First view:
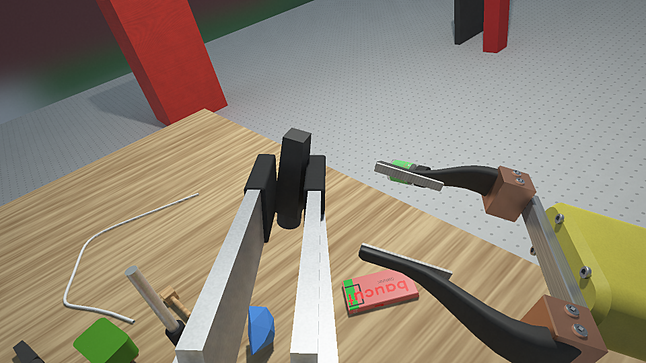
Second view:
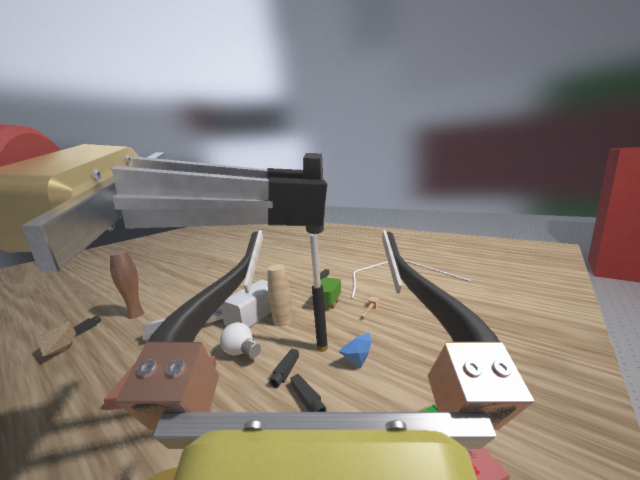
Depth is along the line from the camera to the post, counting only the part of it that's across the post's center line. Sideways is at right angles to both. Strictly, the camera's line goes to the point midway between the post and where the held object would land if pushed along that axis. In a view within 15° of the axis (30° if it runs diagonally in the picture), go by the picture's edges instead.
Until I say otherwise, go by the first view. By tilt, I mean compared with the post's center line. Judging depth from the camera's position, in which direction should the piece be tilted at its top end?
Away from the camera's position
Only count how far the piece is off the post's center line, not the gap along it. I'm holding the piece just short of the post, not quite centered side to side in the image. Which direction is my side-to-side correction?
Leftward.
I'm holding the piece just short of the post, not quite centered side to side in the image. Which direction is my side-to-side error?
Rightward.
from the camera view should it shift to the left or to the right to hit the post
to the left
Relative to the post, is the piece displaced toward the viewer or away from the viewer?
Toward the viewer
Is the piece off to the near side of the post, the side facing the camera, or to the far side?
near
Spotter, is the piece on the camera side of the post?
Yes
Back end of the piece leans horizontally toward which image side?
Right
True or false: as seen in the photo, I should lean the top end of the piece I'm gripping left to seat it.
True
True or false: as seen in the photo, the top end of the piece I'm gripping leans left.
False
